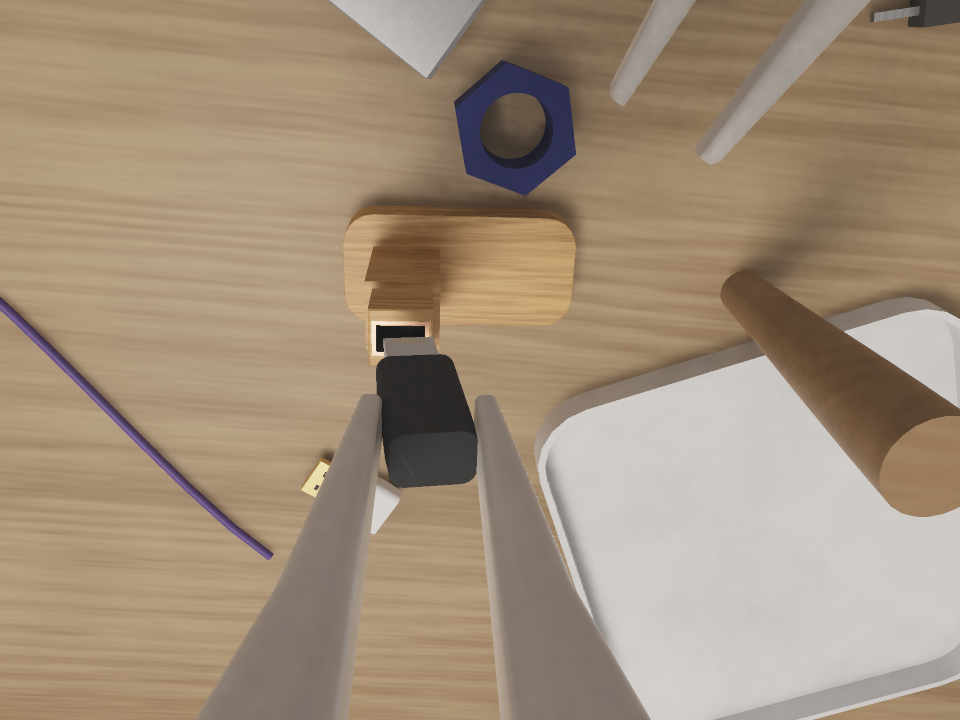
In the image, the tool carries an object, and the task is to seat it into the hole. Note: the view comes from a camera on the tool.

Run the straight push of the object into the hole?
Not yet. Tilt the object's tail end 7.2° left, pivoting on its tip. Shift the object 2 mm left and 3 mm away from the camera. Then push it straight in.
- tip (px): (408, 349)
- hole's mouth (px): (400, 338)
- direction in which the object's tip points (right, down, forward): [-0.17, -0.43, 0.89]
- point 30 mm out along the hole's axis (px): (395, 391)
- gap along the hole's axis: 13 mm
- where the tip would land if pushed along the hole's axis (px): (409, 329)
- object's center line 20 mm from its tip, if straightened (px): (405, 386)
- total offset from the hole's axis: 4 mm
